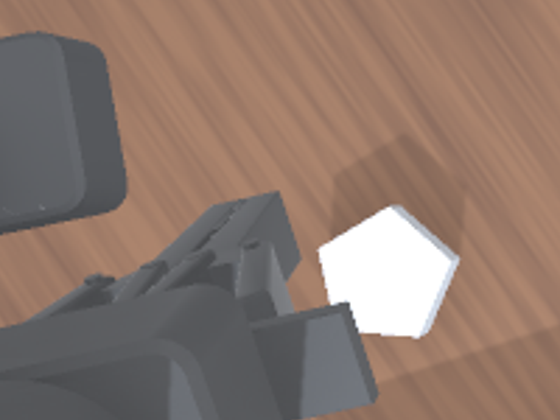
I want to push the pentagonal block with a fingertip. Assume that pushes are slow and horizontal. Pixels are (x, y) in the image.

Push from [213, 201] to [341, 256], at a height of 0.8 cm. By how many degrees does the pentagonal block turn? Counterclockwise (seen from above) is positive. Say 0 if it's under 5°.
0

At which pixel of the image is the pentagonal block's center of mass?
[387, 275]

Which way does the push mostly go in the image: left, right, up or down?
right
